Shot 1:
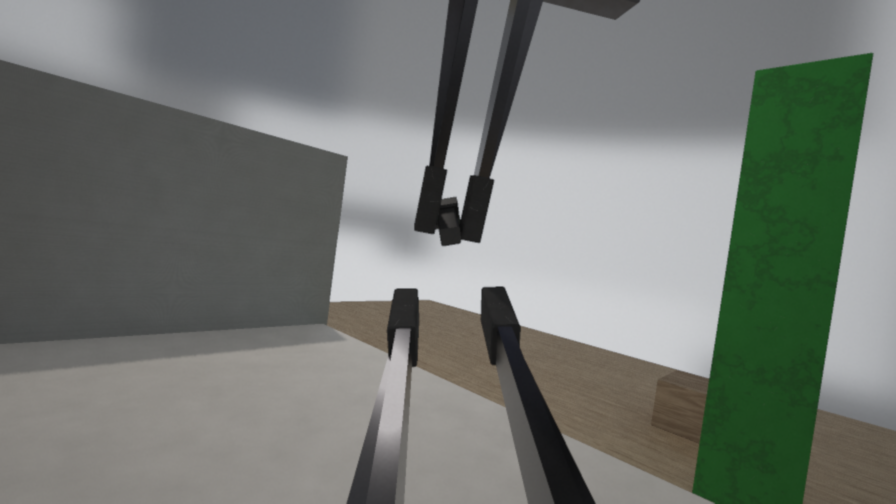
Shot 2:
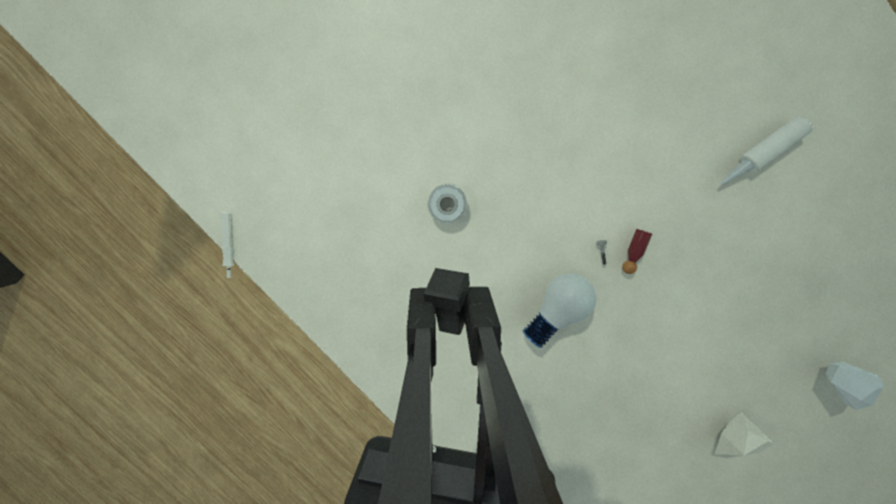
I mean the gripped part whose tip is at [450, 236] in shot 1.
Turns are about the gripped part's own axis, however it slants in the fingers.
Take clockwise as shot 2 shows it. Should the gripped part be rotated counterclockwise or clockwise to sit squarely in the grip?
counterclockwise

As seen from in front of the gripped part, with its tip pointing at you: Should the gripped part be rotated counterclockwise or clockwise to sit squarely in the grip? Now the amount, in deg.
clockwise, 19.9°
